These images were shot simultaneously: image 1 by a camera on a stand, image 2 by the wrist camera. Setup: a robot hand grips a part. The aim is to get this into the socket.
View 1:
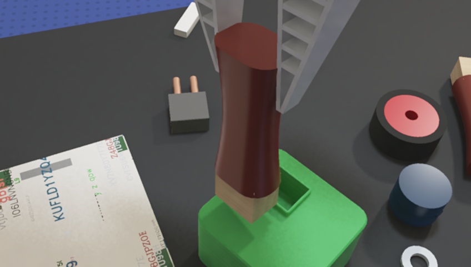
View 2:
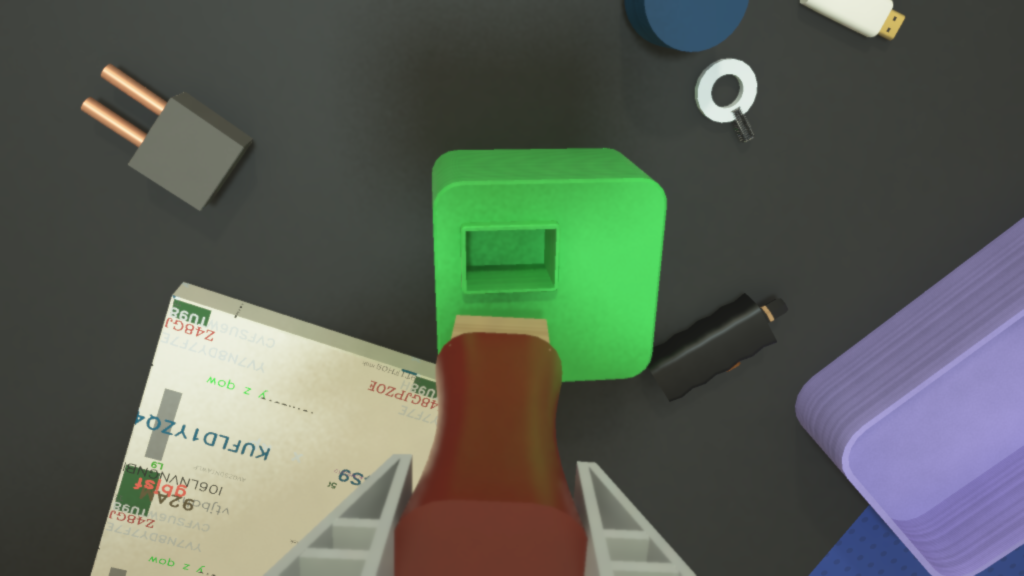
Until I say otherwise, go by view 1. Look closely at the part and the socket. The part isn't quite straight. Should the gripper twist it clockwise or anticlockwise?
anticlockwise
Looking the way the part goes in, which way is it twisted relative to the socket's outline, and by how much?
Clockwise, 2.5°
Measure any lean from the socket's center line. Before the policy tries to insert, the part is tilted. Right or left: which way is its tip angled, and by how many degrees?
Right, 2.7 degrees
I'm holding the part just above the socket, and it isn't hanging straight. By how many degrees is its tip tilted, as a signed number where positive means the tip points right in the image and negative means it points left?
2.7°
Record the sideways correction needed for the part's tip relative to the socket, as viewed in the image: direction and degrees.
Left, 2.7°
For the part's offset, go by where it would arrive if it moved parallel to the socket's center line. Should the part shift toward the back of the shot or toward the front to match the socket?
Toward the back
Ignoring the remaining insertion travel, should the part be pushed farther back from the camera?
Yes.
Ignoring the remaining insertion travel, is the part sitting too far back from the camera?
No.
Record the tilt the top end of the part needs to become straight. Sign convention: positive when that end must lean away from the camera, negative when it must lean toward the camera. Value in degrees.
-7.8°
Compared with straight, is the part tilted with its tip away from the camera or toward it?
It's tilted with its tip toward the camera.
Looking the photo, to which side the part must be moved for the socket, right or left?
Right
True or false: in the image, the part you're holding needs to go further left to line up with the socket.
False
